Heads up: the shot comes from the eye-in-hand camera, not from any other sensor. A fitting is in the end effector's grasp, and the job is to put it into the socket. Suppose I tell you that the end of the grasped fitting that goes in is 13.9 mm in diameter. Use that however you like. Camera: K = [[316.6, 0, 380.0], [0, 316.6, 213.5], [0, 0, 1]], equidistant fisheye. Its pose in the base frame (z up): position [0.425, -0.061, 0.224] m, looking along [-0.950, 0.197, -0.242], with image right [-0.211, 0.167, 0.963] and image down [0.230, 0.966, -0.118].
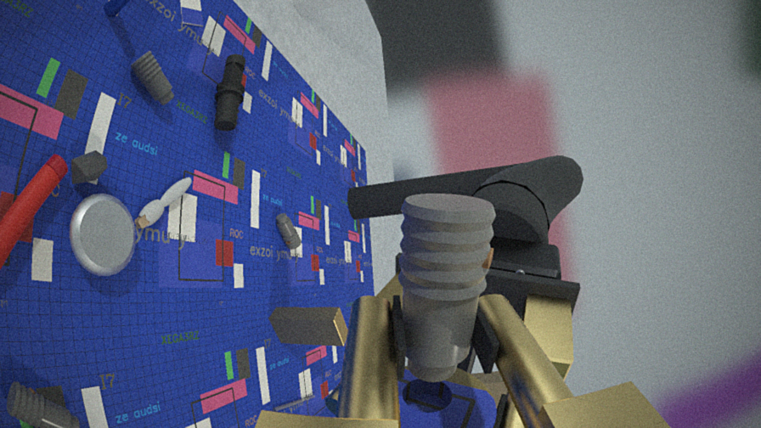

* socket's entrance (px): (427,394)
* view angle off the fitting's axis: 49 deg
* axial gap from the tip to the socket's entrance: 11.7 mm
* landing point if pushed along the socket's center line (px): (427,394)
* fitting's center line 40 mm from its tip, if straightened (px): (447,229)
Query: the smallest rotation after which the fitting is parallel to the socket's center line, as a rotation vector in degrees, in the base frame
[0, 0, 0]
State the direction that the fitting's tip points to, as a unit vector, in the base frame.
[0.00, 0.98, -0.19]
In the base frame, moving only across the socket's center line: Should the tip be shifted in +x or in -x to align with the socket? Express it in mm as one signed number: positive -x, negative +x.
-0.1
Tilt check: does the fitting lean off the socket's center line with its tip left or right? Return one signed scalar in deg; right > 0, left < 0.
0
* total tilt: 0 deg
